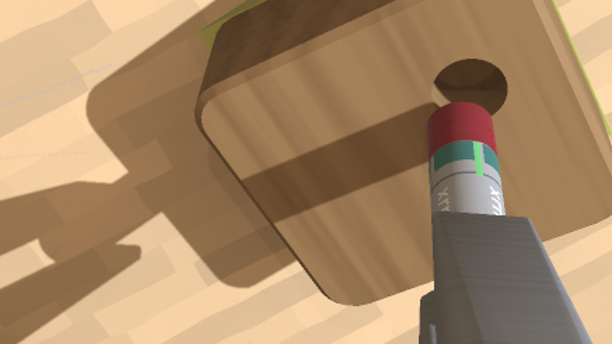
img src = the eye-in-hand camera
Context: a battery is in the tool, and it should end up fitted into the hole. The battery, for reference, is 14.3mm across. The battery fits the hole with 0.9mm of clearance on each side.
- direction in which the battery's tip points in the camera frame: [0.03, -0.70, 0.71]
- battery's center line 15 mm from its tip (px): (464, 174)
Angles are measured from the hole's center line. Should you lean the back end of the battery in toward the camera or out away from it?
toward
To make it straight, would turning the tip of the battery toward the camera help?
No
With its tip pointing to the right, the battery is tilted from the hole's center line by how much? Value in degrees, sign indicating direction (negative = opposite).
1
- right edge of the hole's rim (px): (507, 86)
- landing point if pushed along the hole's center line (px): (458, 121)
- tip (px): (459, 125)
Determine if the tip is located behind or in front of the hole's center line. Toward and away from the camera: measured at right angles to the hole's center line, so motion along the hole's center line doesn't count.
behind
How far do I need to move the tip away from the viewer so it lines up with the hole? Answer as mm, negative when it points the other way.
-7.1
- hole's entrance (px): (469, 91)
